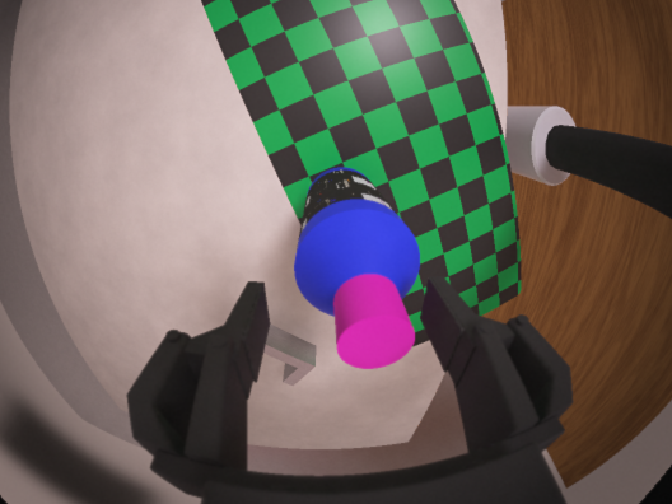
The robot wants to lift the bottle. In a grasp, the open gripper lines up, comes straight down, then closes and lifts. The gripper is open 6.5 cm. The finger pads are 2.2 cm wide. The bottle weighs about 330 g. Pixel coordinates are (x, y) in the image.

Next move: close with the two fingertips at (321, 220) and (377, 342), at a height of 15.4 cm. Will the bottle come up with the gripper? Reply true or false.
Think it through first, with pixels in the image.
Way in: clear.
The fingers overlap it by 2.0 cm from their tips.
Width at the pads: 2.9 cm
Once gripped, the pads press on it head-on.
Weight: about 330 g
Center of mass: (349, 232), 0.3 cm horizontally from the middle of where it's gripped
The pads can hold that.
Answer: true
